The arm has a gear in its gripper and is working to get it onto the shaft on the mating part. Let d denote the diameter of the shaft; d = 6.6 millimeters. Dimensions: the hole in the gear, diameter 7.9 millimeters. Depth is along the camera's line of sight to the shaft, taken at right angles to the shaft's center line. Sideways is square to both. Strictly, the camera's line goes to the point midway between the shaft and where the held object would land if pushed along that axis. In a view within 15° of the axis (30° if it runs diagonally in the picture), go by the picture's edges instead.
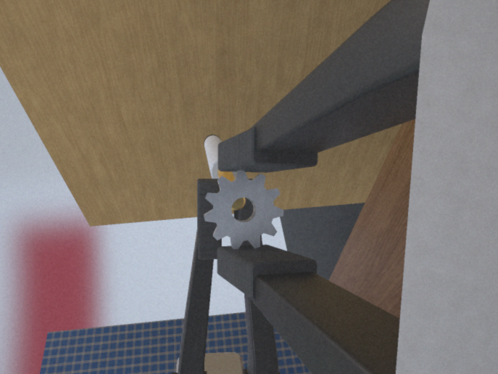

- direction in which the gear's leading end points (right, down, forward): [-0.05, 0.00, 1.00]
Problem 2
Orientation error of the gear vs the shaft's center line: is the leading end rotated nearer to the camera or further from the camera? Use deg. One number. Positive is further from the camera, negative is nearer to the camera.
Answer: 15
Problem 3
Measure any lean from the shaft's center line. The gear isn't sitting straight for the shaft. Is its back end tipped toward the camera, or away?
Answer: Toward
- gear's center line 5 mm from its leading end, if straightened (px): [243, 213]
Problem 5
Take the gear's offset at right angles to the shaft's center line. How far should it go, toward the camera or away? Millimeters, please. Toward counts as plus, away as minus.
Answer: +1.9 mm
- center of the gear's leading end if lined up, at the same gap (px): [237, 204]
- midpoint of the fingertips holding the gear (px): [244, 208]
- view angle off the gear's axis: 5°
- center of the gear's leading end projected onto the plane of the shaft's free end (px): [240, 205]
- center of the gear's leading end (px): [241, 208]
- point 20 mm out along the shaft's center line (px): [243, 220]
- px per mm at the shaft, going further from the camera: 2.8
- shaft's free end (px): [236, 201]
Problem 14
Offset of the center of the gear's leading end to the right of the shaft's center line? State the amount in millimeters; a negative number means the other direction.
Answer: 0.8
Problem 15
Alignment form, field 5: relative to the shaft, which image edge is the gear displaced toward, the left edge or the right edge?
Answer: Right edge
